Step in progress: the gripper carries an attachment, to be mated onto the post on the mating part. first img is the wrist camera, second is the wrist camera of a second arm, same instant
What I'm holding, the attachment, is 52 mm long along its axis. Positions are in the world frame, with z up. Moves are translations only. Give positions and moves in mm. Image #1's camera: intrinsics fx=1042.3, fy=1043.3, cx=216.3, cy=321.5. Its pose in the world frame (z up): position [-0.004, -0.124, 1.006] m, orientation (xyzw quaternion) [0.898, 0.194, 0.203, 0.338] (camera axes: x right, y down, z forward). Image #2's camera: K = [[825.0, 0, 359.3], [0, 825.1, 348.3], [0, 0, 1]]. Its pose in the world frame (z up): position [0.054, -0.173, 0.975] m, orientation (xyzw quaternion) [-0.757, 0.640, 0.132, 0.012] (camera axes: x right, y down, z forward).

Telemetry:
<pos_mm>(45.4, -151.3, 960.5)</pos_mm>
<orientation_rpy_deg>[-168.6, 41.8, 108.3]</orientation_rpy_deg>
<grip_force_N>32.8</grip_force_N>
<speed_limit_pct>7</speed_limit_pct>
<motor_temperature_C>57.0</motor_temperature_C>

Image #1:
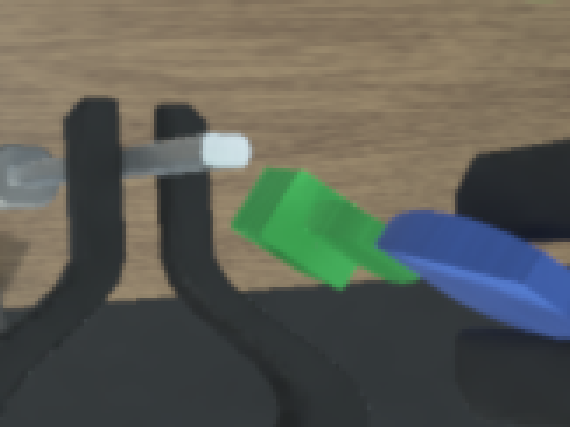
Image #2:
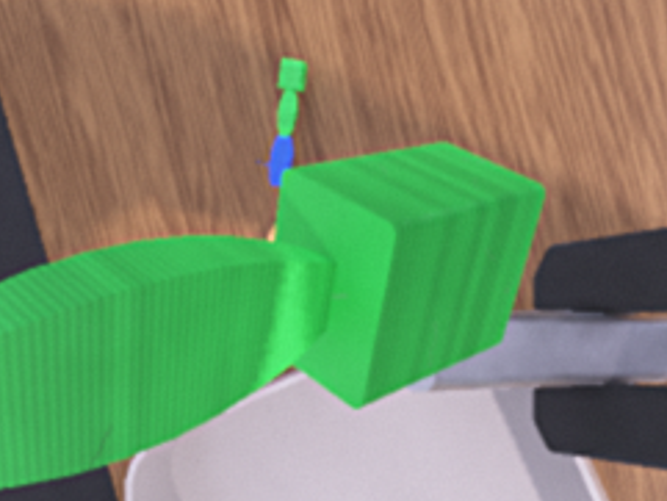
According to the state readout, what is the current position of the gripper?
(45.4, -151.3, 960.5)

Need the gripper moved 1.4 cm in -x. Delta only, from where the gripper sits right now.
(-14.0, 0.0, 0.0)
